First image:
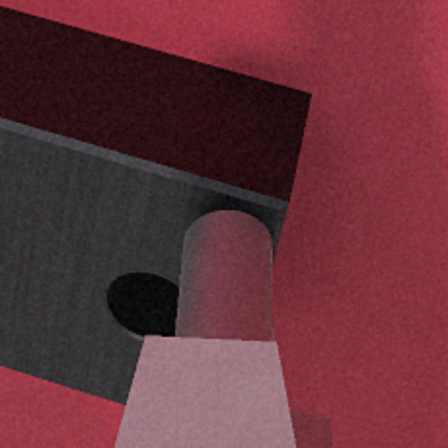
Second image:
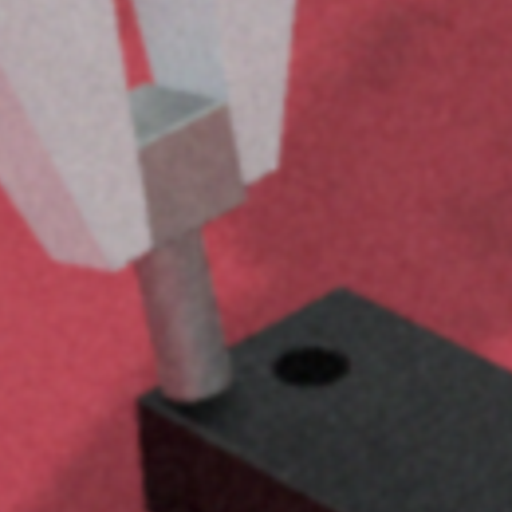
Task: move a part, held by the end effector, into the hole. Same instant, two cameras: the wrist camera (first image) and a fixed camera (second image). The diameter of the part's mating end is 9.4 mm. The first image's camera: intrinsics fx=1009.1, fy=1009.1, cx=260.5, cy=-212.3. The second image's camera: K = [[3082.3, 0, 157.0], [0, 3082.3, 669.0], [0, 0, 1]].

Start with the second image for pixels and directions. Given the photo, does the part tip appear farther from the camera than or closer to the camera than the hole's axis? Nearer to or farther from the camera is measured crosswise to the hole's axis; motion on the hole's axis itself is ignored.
closer
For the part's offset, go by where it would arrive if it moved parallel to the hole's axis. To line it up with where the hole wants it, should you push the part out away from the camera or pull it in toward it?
Push out
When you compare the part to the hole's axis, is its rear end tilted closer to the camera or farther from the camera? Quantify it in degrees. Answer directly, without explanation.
7° farther
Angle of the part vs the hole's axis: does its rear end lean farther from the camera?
yes
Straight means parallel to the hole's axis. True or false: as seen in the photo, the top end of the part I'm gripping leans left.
True
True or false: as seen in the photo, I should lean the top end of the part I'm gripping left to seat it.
False
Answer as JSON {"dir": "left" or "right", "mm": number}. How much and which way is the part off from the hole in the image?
{"dir": "left", "mm": 14.9}
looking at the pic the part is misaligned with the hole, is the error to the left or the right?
to the left
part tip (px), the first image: (227, 244)
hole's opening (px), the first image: (148, 308)
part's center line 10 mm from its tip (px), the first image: (224, 326)
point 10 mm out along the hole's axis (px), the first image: (121, 388)
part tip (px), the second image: (196, 382)
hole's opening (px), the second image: (311, 365)
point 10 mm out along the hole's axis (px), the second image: (308, 299)
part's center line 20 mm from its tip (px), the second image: (166, 241)
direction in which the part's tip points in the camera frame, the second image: [0.20, 0.84, 0.51]
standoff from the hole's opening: 1.0 mm
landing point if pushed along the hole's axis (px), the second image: (197, 388)
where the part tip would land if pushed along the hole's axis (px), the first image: (229, 237)
